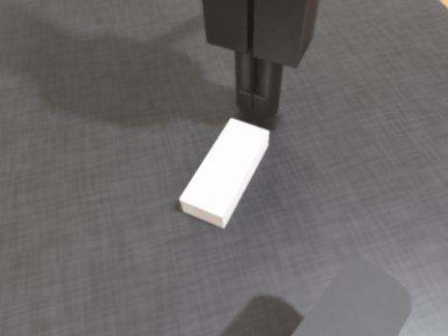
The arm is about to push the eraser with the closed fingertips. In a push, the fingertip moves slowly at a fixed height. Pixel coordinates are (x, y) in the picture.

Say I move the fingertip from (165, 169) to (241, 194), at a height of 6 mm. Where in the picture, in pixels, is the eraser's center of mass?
(227, 170)

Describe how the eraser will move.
It slides, and turns counterclockwise by about 55° (seen from above).
